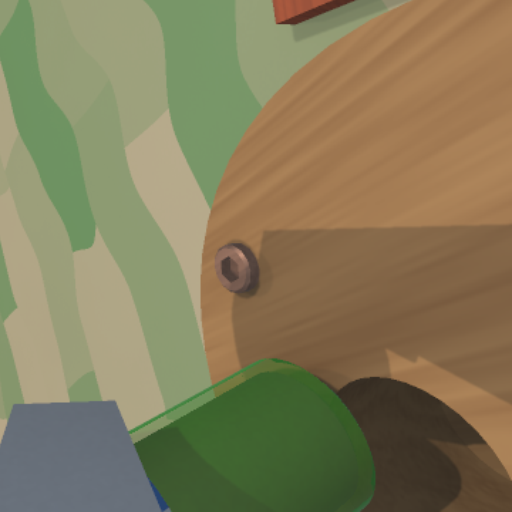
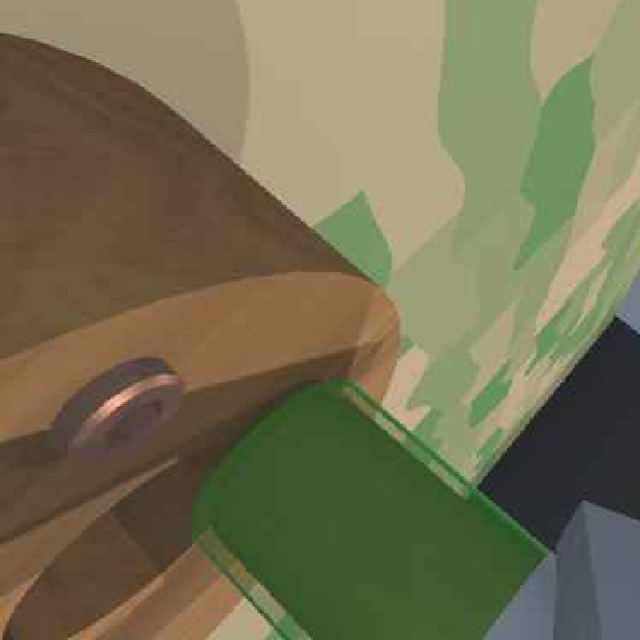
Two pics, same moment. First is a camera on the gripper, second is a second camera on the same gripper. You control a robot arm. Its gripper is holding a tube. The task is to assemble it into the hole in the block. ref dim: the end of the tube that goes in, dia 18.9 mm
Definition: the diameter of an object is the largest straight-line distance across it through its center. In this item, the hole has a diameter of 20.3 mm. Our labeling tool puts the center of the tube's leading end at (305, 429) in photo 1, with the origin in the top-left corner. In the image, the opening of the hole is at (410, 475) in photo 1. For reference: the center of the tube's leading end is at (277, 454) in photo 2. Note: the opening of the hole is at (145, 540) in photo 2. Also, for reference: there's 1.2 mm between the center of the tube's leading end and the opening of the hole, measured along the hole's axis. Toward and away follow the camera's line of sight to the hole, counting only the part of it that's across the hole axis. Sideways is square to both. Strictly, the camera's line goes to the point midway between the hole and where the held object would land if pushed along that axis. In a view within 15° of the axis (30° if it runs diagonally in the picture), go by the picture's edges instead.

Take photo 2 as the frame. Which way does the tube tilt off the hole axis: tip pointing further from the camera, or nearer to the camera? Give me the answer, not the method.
further
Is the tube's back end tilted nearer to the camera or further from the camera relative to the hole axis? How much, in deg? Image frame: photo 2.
7° nearer
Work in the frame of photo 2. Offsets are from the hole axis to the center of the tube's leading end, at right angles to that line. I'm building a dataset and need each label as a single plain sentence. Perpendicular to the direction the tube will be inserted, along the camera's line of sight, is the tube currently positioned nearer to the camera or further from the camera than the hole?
It is positioned further from the camera.
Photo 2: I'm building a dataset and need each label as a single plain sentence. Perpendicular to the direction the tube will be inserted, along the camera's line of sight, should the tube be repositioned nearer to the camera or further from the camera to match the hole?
It should be repositioned nearer to the camera.
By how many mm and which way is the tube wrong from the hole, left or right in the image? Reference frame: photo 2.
12 mm right
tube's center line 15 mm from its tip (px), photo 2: (388, 560)
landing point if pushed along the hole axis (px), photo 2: (269, 446)
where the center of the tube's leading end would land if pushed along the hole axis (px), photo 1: (311, 426)
